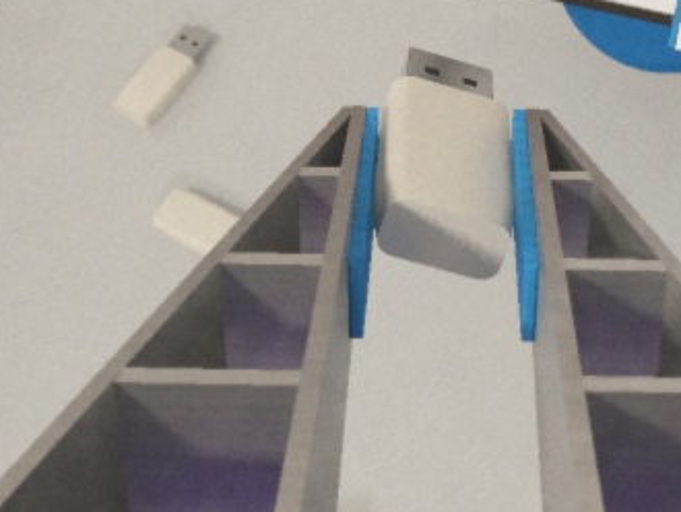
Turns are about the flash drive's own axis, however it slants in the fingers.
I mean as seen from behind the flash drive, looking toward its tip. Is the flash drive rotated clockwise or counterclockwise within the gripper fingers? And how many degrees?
Clockwise, 17°
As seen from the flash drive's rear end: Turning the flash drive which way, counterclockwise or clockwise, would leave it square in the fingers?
Counterclockwise
